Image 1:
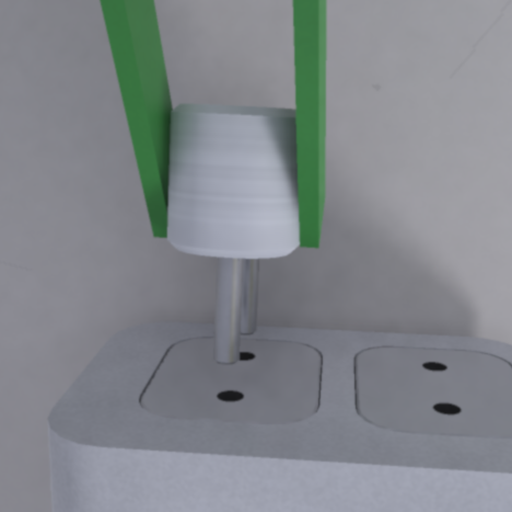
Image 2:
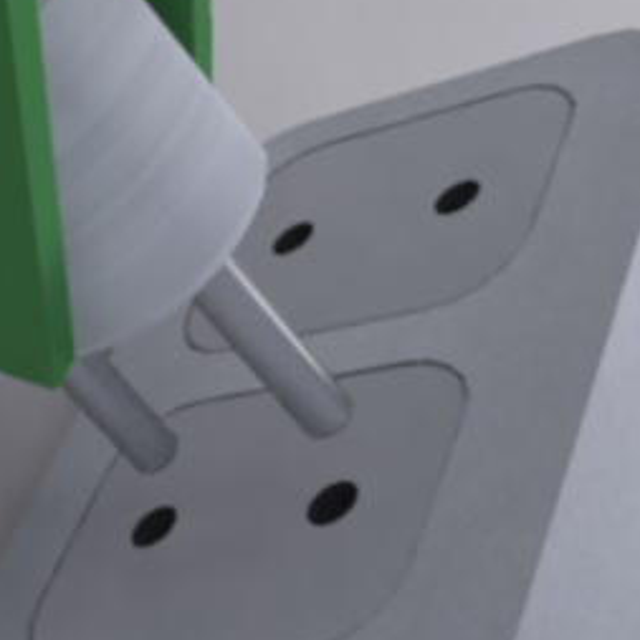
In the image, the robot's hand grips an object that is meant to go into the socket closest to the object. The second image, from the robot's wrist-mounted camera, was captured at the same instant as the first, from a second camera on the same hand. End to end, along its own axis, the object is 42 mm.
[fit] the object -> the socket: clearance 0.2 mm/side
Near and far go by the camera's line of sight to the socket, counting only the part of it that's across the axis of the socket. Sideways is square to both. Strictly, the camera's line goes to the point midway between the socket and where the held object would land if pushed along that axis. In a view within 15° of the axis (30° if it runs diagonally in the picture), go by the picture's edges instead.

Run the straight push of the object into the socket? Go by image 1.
Not yet. Tilt the object's back end 5° to the near side, pivoting on its leading end. Turn it 3° counterclockwise, as seen from its back end. Shift the object 5.5 mm to the far side. Then guide it straight in.
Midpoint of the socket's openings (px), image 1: [237, 374]
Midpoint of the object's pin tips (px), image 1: [236, 346]
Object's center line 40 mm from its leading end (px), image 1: [245, 117]
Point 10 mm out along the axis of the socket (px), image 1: [238, 324]
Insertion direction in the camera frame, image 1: [-0.02, 0.97, 0.24]
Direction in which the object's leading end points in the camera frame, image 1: [-0.05, 0.99, 0.16]
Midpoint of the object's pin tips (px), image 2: [243, 441]
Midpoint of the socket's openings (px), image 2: [239, 515]
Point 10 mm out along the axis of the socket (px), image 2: [174, 434]
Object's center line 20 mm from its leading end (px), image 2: [87, 263]
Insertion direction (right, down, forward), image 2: [0.55, 0.70, 0.45]
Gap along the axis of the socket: 7.8 mm
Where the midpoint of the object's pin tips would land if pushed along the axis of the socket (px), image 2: [293, 505]
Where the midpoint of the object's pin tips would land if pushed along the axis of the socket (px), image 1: [235, 386]
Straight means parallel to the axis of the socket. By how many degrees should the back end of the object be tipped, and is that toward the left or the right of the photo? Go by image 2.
3°, toward the right.
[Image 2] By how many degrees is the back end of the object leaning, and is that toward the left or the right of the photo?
3°, toward the left.
